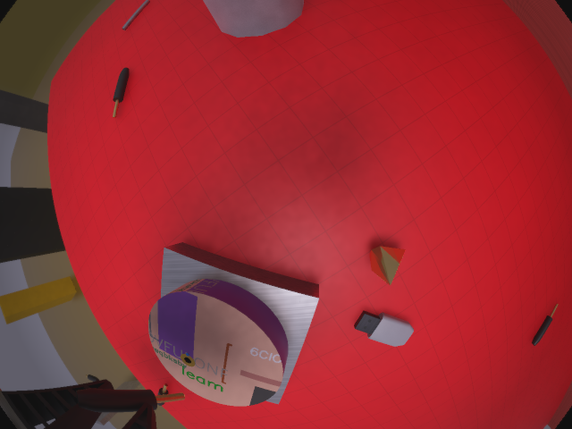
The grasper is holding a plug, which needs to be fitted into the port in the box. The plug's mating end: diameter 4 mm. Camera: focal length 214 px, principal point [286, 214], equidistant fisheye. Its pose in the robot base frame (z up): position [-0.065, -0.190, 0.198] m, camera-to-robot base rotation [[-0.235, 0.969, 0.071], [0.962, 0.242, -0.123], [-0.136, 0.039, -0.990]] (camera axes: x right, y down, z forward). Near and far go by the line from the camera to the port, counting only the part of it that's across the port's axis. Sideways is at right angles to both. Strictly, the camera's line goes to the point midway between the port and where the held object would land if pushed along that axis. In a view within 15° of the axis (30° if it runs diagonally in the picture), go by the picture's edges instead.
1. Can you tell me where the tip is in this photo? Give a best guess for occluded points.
[183, 396]
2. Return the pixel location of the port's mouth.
[187, 360]
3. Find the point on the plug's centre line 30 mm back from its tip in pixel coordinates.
[128, 400]
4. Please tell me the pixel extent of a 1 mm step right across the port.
1.8
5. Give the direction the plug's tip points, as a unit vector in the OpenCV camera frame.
[0.51, 0.39, 0.77]
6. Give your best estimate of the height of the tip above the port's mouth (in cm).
2.03 cm
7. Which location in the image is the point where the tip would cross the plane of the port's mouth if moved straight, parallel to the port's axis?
[200, 373]
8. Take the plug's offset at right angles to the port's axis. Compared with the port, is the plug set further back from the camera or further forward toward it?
Further back
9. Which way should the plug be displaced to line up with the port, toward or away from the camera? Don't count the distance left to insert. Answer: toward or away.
toward
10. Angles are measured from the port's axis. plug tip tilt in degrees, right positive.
35
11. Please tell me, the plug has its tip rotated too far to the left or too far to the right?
Too far to the right.
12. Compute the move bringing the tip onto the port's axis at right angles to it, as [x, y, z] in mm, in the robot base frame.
[-6.3, -8.4, 0.0]
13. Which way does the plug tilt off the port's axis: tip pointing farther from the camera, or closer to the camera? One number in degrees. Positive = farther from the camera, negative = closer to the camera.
8
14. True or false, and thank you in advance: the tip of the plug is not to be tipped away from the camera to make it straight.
True
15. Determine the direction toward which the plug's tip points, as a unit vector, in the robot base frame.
[0.31, 0.49, -0.81]
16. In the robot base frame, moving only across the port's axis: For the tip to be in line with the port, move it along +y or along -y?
-y
